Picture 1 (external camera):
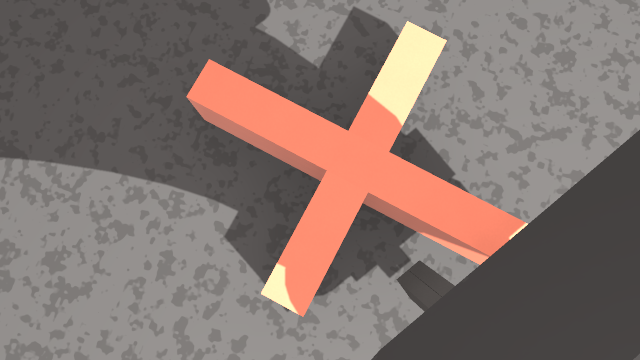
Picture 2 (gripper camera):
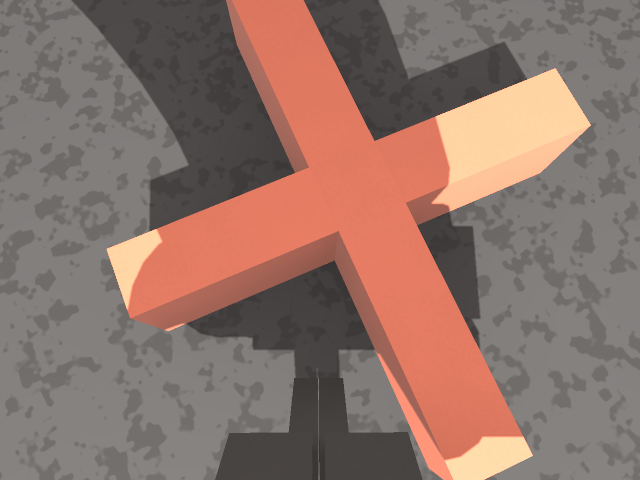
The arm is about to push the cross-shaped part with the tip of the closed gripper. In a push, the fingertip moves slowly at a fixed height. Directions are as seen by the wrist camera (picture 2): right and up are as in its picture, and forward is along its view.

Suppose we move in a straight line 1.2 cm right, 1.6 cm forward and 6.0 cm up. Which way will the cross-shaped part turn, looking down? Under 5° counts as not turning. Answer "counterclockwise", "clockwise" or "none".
none
